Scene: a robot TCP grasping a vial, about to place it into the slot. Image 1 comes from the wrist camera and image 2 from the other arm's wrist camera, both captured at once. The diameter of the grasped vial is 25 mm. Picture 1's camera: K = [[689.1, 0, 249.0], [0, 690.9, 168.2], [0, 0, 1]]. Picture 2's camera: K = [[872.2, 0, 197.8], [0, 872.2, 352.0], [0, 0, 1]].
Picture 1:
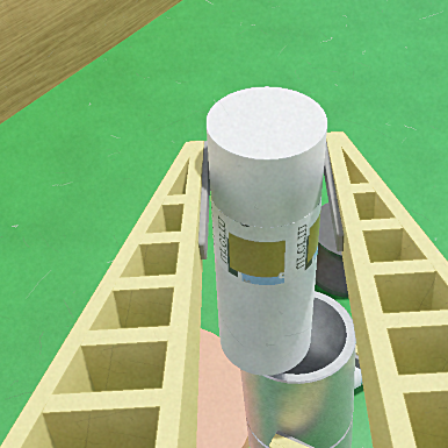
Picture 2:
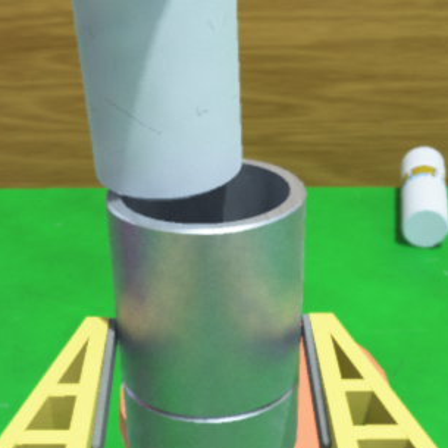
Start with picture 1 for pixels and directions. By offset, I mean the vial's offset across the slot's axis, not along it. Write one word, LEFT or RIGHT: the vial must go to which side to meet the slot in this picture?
RIGHT

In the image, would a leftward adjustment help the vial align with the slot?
No

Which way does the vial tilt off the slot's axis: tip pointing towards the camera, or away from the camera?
away

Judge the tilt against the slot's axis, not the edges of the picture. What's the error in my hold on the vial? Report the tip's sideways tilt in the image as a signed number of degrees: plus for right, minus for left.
-3°

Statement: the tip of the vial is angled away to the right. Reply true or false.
false
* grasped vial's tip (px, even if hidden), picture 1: [265, 337]
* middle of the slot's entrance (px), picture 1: [295, 332]
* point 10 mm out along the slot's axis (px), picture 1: [295, 307]
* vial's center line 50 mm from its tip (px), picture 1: [266, 205]
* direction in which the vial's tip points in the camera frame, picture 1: [0.01, 0.76, 0.65]
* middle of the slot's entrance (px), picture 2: [205, 189]
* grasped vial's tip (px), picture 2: [169, 170]
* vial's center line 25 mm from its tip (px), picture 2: [156, 21]
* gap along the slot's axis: 1 mm
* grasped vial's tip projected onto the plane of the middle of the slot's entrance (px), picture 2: [169, 176]
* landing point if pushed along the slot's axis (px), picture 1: [265, 340]
